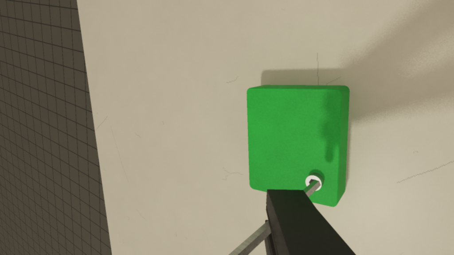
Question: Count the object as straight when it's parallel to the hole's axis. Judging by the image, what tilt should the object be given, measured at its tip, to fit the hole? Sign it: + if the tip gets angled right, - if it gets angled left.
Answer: -3°
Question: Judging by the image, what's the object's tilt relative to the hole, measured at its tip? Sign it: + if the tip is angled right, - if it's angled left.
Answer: 3°
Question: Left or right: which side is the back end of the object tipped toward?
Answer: Left
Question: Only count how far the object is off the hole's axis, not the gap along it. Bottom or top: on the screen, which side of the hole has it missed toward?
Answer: top
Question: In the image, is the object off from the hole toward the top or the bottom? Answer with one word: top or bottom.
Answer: top
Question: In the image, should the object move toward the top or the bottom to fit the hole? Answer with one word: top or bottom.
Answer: bottom
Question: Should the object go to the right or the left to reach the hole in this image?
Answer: The left
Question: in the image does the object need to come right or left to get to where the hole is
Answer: left
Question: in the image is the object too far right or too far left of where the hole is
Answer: too far right
